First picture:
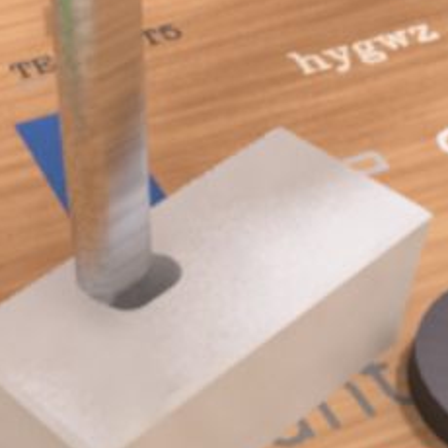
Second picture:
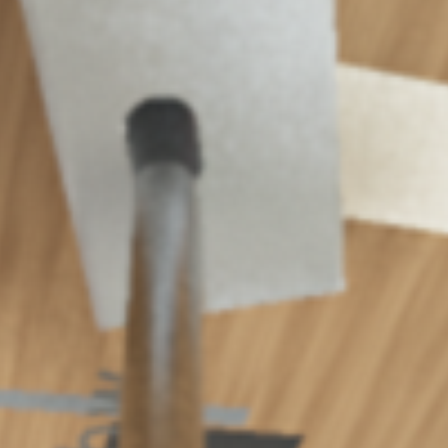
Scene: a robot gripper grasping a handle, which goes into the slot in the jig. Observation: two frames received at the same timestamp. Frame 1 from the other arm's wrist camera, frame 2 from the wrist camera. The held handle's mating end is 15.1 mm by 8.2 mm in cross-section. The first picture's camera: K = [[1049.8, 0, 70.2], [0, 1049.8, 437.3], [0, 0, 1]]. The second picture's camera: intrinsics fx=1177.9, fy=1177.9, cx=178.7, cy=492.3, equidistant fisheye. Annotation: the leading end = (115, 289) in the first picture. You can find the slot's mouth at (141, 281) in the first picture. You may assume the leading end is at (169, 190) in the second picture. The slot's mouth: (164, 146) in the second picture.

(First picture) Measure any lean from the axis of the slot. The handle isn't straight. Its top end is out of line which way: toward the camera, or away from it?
away

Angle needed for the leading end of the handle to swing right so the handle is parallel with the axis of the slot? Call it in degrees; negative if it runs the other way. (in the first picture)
-3

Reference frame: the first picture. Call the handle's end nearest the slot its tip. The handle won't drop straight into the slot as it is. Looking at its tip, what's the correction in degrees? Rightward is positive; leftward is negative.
-3°

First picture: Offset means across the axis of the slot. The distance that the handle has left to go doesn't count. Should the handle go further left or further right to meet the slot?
right

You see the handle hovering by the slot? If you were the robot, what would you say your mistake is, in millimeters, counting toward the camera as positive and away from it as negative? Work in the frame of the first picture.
+4.0 mm
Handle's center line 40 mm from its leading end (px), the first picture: (101, 76)
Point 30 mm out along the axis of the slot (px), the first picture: (143, 142)
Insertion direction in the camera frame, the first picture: [0.04, 0.61, 0.79]
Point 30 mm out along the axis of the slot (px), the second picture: (189, 292)
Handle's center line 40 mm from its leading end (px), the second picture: (163, 398)
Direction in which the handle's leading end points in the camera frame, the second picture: [0.01, -0.77, 0.64]
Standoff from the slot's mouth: 2.0 mm
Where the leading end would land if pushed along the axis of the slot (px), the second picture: (168, 182)
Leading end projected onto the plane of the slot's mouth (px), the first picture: (115, 297)

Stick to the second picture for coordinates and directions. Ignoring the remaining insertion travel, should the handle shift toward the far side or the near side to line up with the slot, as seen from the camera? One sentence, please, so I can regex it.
It should shift toward the near side.

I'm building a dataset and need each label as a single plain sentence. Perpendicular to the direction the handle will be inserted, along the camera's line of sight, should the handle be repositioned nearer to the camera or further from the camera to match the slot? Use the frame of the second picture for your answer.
It should be repositioned nearer to the camera.
